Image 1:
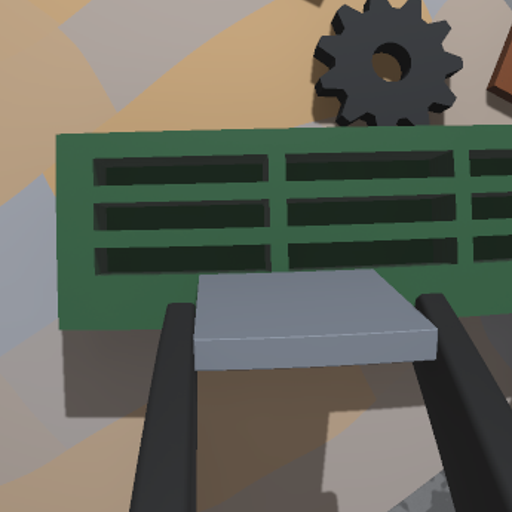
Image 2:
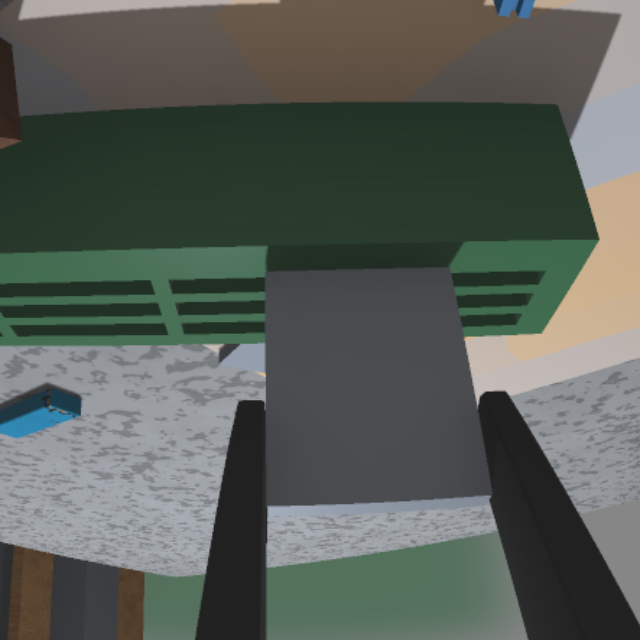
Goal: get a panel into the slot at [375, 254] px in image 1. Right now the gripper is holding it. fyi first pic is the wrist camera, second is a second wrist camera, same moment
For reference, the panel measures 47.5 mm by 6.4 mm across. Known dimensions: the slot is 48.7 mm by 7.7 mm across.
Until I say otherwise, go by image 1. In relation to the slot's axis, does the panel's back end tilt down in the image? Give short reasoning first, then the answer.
Leading end at (287, 283)
50 mm back along its center line: (309, 333)
If it were straight, that would be at (309, 296)
The difference has a component of 37.4 px down in the image
At about 4.78 px/mm, that's 37.4 / 4.78 = 7.8 mm
Its back end leans asin(7.8 / 50) = 9° that way, so its leading end points up in the image
So: yes
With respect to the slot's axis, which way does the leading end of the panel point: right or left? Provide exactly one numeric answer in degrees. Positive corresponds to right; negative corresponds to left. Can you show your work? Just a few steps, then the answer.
Leading end at (287, 283)
50 mm back along its center line: (309, 333)
If it were straight, that would be at (309, 296)
The difference has a component of 0.8 px right
At about 4.78 px/mm, that's 0.8 / 4.78 = 0.2 mm
Its back end leans asin(0.2 / 50) = 0° that way
So: 0
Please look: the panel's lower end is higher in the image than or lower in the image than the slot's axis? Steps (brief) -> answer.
Leading end at (287, 283), slot at (375, 254)
Gap along the axis ≈ 2.3 mm
Pushed straight in, it lands at (286, 283)
Its miss has a component of 27.5 px down in the image
Scale that way ≈ 3.61 px/mm
Offset = 27.5 / 3.61 = 7.6 mm
So: lower
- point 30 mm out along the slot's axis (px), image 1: (400, 256)
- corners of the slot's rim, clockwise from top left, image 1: (287, 243), (457, 237), (458, 264), (288, 271)
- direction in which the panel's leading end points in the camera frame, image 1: [0.00, -0.06, 1.00]
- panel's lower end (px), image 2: (357, 276)
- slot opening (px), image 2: (260, 285)
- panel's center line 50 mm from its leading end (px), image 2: (375, 452)
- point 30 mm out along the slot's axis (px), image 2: (261, 389)
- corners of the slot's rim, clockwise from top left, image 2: (168, 279), (353, 275), (351, 289), (172, 294)
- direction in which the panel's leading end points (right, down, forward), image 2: [-0.02, -0.76, 0.64]
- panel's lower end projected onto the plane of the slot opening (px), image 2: (357, 269)
